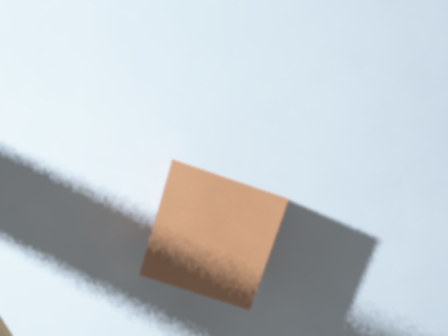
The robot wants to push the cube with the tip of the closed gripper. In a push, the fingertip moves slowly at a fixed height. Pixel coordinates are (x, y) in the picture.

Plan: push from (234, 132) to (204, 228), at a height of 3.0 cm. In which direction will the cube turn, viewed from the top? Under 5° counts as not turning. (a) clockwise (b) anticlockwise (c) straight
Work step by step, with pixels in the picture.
In the picture, it goes mostly down.
The center of mass is at (214, 231).
The push's line passes left of the center of mass.
Pushing down, left of the center of mass, turns it counterclockwise.
Answer: b
